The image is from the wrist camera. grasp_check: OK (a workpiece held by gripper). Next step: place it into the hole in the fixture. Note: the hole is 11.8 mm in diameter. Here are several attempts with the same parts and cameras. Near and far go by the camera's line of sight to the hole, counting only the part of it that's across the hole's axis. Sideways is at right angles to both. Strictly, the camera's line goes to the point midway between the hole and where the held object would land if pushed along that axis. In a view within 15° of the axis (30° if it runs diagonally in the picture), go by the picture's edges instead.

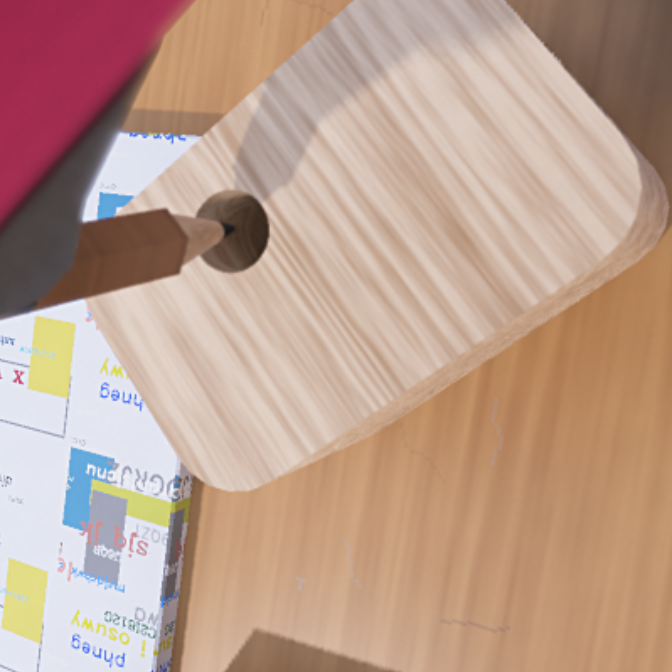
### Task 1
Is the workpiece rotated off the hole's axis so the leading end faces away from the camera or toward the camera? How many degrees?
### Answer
8° toward
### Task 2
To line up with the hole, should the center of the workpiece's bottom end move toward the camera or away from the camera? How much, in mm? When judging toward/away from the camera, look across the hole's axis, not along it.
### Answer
0.3 mm away
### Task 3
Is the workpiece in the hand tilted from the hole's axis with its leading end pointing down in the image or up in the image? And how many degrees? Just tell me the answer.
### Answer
9° up
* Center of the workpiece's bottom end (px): (232, 228)
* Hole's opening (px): (230, 231)
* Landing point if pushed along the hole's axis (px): (232, 228)

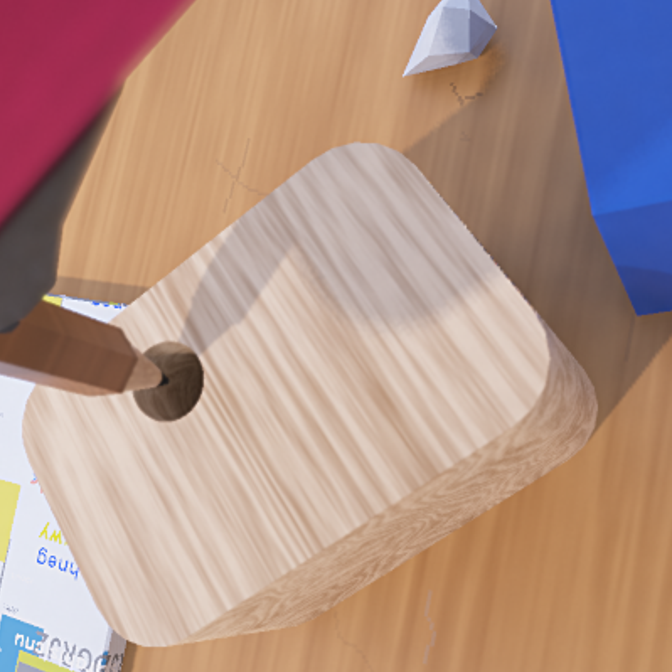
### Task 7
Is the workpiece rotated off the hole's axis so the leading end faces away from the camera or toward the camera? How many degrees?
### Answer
0°
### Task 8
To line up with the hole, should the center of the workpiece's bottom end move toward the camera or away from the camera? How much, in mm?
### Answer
0.0 mm
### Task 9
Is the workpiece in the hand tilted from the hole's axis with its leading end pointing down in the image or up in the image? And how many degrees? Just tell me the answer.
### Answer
0°
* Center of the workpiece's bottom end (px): (166, 381)
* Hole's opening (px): (167, 381)
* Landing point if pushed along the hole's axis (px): (167, 381)

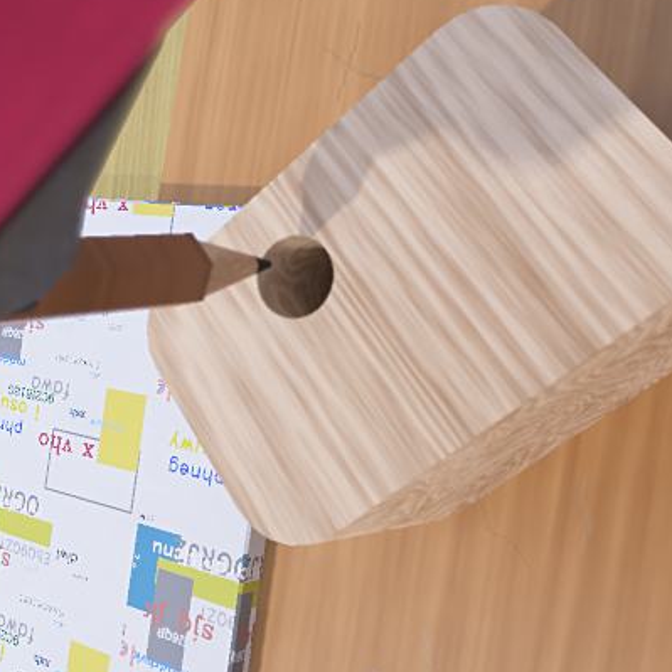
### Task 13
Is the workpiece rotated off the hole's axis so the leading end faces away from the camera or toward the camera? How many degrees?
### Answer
7° toward
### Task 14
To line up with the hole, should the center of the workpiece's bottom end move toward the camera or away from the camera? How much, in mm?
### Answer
1.4 mm toward
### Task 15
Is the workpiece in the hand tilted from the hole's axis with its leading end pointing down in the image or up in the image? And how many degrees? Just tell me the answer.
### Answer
12° up
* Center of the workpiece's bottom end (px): (268, 264)
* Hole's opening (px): (294, 276)
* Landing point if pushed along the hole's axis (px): (287, 269)

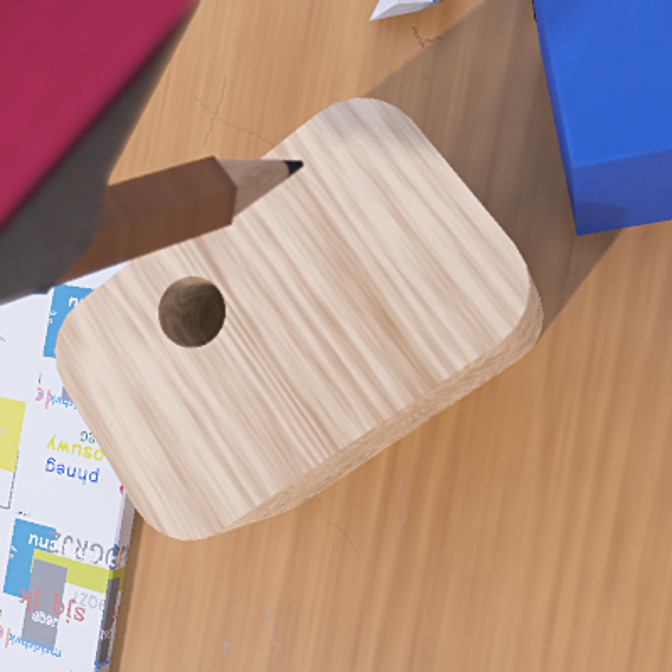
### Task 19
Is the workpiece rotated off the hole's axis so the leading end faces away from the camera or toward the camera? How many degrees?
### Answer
16° toward
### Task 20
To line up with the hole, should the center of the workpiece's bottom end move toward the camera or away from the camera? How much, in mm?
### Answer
14.8 mm away
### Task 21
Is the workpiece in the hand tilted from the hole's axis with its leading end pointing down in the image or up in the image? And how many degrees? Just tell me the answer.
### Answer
31° up
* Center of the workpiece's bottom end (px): (301, 164)
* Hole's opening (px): (191, 311)
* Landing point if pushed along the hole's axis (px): (345, 202)
